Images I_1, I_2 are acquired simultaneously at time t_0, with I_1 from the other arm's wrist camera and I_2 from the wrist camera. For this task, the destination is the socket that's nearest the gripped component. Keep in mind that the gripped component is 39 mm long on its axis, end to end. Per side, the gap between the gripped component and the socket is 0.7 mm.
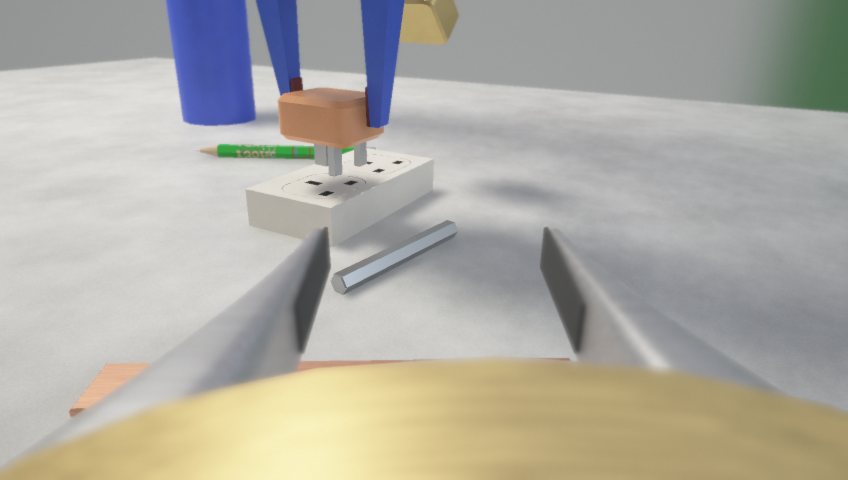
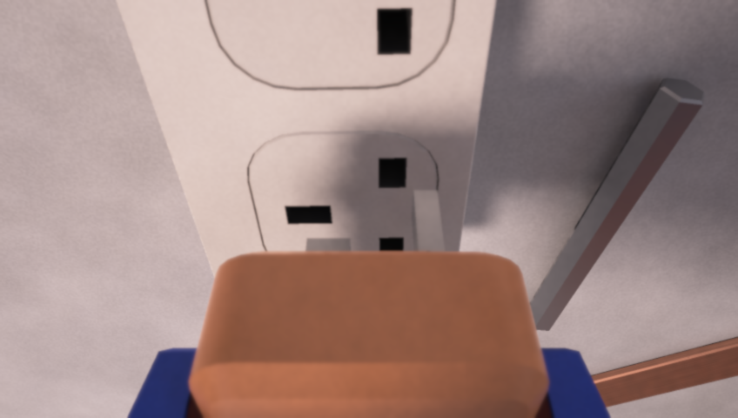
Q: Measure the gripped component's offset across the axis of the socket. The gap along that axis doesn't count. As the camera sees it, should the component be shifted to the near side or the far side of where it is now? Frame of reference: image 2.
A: the far side

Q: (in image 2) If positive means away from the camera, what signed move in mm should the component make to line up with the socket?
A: +2.8 mm

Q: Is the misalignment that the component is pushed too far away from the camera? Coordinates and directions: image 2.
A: No

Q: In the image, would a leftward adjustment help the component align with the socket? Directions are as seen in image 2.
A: Yes

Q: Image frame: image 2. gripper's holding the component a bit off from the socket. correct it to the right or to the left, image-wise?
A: to the left

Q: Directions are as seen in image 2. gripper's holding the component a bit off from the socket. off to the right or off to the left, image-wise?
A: to the right
